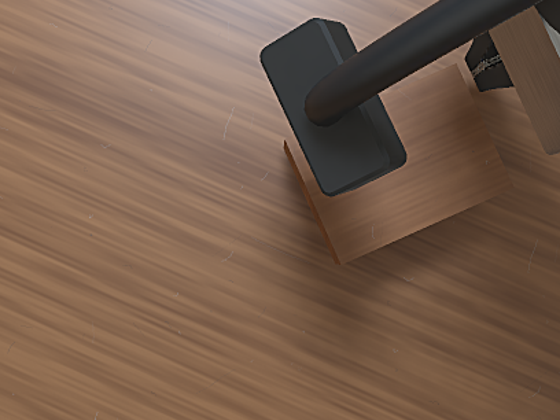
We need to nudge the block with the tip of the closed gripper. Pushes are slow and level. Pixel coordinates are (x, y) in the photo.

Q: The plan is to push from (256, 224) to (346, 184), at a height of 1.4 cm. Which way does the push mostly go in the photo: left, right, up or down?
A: right

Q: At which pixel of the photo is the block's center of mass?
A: (393, 167)

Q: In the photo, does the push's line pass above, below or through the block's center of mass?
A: Through it

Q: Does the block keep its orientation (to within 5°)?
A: Yes
